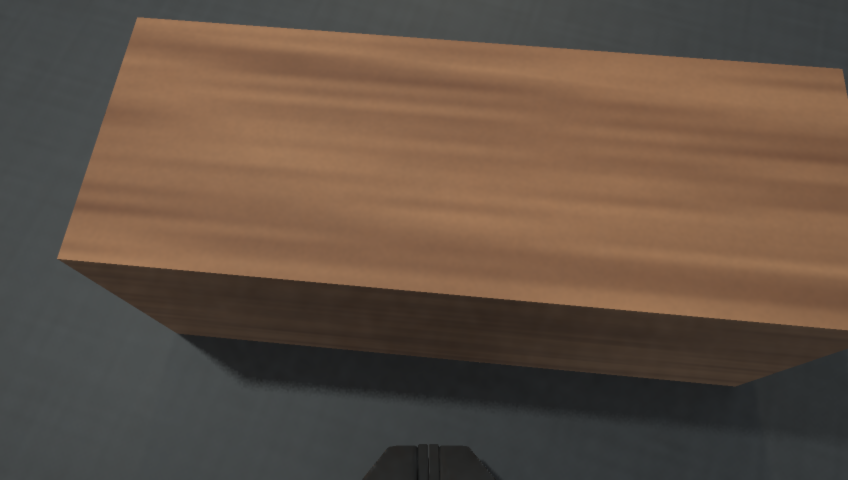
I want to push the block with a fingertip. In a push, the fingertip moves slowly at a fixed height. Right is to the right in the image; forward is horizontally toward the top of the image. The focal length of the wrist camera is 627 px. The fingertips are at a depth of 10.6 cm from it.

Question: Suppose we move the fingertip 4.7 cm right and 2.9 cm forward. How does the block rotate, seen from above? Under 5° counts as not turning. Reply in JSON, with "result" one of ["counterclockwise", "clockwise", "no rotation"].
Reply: {"result": "counterclockwise"}

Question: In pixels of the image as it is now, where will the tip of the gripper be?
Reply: [682, 287]

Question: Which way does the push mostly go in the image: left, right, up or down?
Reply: right

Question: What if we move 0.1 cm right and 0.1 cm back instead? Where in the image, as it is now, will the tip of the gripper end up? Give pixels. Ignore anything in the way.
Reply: [431, 459]
